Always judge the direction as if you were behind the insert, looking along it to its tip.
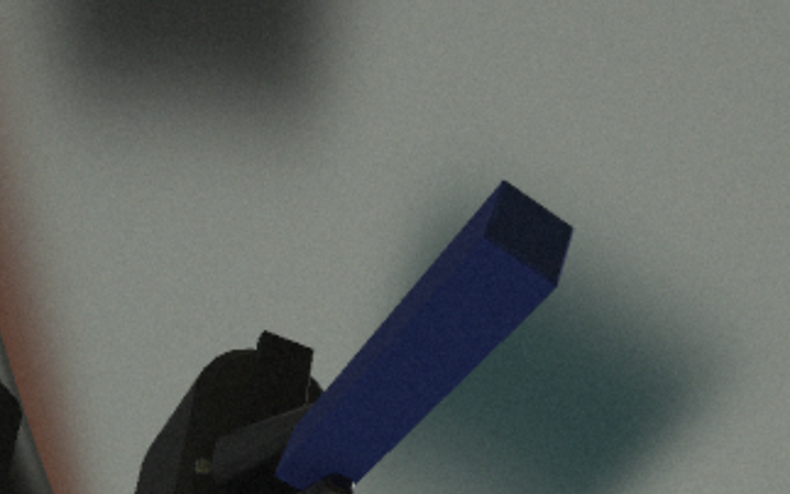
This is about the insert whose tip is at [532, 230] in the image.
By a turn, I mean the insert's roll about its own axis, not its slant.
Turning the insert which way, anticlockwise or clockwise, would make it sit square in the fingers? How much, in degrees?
13° clockwise

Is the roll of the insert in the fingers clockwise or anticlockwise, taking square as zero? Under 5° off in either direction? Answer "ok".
anticlockwise
